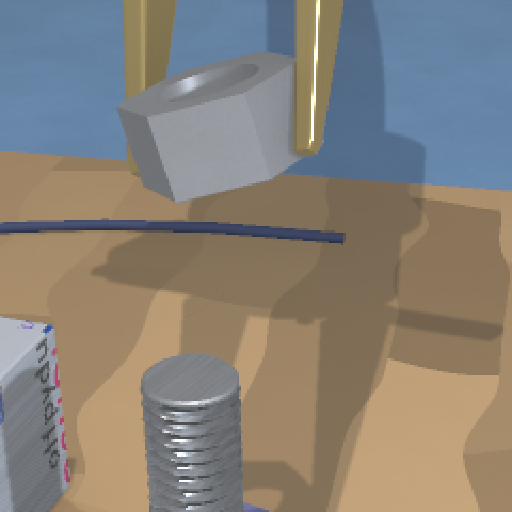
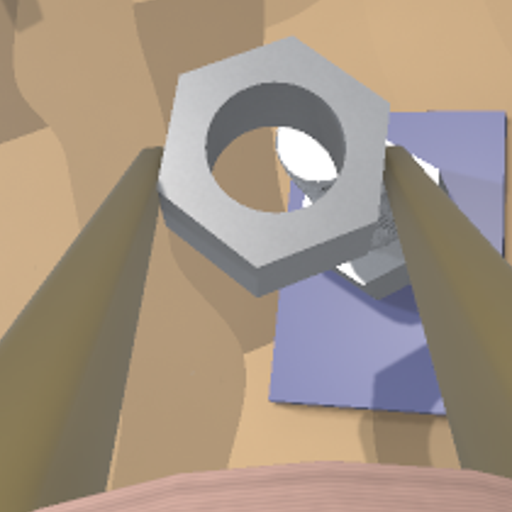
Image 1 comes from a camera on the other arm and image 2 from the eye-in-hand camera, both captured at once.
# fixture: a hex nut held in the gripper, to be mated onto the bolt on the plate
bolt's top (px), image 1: x=190, y=377
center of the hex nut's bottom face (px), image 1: x=233, y=166
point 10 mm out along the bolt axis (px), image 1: x=187, y=332
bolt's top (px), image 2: x=321, y=137
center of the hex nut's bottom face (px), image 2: x=274, y=185
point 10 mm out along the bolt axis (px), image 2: x=308, y=119
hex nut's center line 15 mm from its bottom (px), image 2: x=275, y=150
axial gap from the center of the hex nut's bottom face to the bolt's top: 36.1 mm
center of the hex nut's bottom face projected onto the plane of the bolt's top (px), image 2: x=327, y=244
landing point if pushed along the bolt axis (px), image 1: x=238, y=327

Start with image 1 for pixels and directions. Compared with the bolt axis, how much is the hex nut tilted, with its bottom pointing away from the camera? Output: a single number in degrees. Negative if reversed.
-7

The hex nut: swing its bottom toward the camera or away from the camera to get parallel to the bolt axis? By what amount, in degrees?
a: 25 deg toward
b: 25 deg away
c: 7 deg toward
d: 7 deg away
d

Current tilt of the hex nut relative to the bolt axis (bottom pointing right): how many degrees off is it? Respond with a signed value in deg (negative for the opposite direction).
15

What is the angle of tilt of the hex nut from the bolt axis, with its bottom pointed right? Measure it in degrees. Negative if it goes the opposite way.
15

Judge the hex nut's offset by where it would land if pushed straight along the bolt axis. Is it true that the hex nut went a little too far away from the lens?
Yes

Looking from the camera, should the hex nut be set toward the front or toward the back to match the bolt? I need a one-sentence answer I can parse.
It should be set toward the front.
